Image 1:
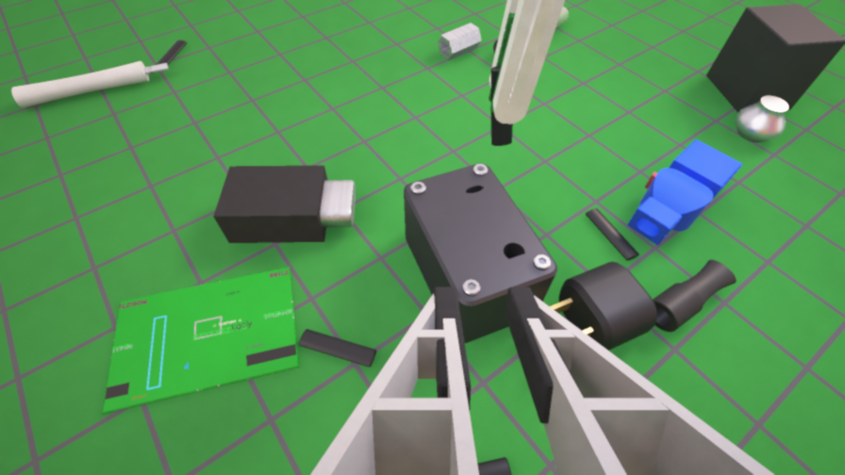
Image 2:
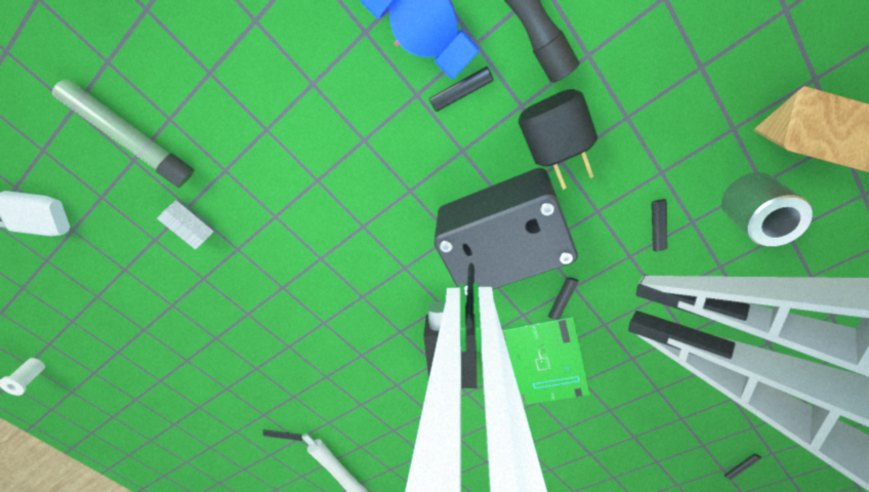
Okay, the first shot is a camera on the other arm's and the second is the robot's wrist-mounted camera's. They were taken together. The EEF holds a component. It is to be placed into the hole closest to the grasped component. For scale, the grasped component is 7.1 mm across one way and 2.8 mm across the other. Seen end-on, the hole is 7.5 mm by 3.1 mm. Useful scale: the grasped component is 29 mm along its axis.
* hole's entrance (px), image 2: [467, 250]
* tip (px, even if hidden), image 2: [471, 268]
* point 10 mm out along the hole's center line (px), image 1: [477, 170]
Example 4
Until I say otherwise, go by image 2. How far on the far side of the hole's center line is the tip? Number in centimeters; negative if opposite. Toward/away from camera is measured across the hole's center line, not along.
-0.66
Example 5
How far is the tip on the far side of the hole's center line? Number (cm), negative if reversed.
-0.66
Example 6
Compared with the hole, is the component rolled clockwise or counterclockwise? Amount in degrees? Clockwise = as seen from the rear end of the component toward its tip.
22 degrees clockwise
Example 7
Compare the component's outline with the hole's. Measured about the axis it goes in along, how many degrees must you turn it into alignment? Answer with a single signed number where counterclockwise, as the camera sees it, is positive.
+22 degrees
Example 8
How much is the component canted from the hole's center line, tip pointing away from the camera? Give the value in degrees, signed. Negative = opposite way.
-8
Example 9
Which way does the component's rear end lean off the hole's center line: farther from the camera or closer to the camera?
farther
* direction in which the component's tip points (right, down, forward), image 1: [0.13, 0.61, 0.78]
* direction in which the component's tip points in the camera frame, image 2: [0.10, -0.63, 0.77]
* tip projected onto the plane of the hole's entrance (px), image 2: [471, 237]
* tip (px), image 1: [501, 144]
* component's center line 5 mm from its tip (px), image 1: [501, 132]
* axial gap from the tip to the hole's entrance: 2.49 cm
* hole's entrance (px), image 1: [474, 189]
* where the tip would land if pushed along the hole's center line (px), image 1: [491, 192]
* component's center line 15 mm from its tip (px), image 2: [470, 294]
